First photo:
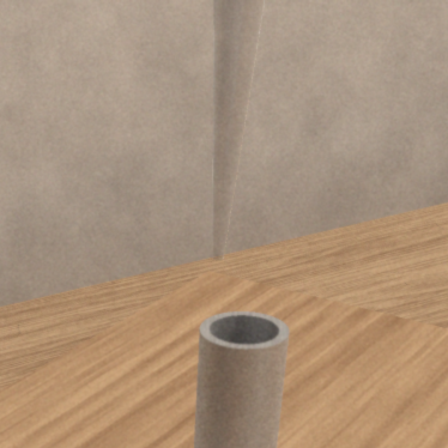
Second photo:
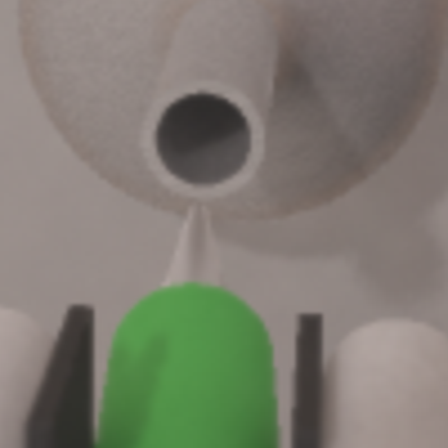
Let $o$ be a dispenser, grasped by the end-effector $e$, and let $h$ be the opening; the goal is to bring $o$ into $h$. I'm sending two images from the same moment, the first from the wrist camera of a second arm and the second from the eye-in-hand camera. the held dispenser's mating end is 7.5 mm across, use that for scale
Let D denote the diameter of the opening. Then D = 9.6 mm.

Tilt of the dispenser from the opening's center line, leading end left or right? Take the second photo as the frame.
Left
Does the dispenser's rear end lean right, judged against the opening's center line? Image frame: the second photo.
Yes
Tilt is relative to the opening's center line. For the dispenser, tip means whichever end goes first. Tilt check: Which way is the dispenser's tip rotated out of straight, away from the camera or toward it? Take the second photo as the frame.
The tip is rotated 3° away from the camera.
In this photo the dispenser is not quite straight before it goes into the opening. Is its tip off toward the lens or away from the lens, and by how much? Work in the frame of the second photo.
Away from the lens, 3°
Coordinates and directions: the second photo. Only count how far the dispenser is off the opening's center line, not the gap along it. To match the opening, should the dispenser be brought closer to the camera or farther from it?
Closer
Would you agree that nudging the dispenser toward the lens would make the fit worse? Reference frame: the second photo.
No
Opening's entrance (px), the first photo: [244, 329]
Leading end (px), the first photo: [218, 258]
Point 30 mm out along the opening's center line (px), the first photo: [261, 103]
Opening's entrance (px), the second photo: [203, 139]
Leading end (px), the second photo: [198, 210]
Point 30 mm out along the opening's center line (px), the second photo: [180, 229]
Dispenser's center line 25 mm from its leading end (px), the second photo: [195, 284]
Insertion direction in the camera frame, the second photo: [0.01, -0.25, 0.97]
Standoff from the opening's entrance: 10 mm
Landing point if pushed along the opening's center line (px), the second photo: [204, 181]
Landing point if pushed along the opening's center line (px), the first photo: [214, 324]
